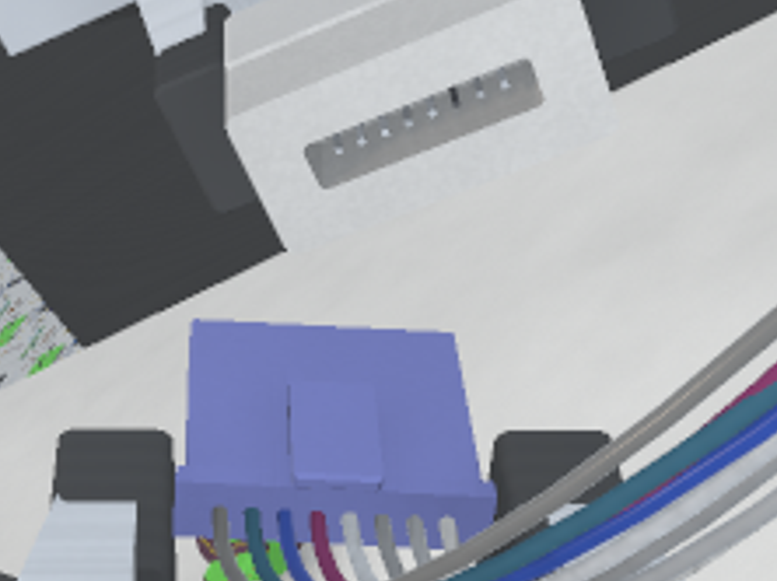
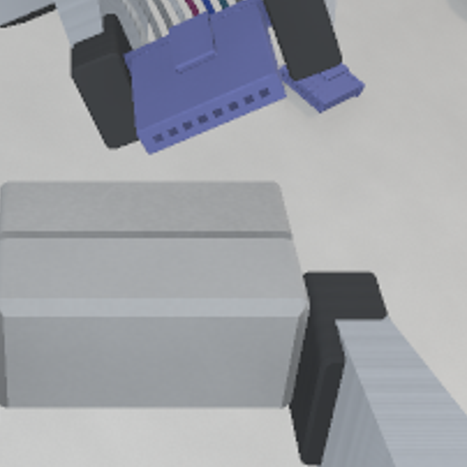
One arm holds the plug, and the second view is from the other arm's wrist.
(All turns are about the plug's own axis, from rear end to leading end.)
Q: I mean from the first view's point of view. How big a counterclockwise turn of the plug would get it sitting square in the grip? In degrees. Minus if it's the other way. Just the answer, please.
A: 3.3
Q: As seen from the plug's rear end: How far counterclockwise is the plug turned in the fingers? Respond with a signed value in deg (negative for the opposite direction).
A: -3.3
